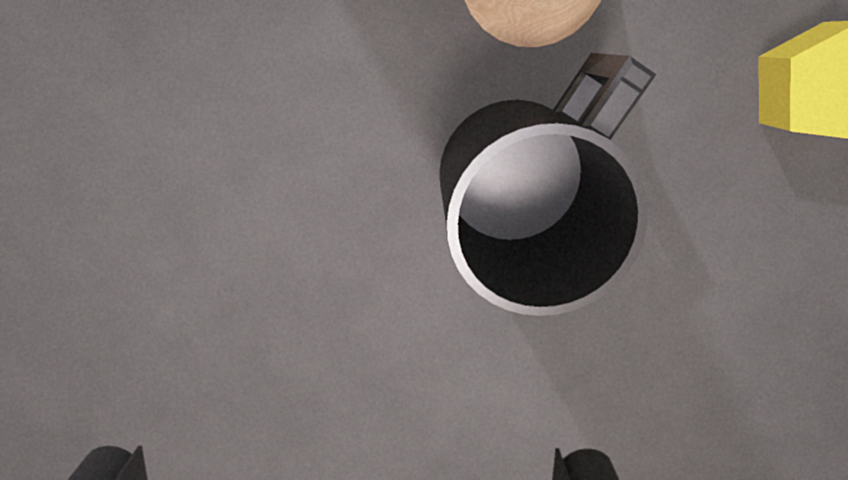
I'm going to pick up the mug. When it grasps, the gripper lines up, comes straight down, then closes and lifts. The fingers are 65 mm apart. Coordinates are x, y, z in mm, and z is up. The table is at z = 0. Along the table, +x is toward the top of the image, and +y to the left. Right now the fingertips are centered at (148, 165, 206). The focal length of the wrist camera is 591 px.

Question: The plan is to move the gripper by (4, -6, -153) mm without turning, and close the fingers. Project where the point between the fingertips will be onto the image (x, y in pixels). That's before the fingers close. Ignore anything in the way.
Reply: (404, 200)

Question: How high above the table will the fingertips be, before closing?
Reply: 53 mm

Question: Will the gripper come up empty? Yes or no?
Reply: No
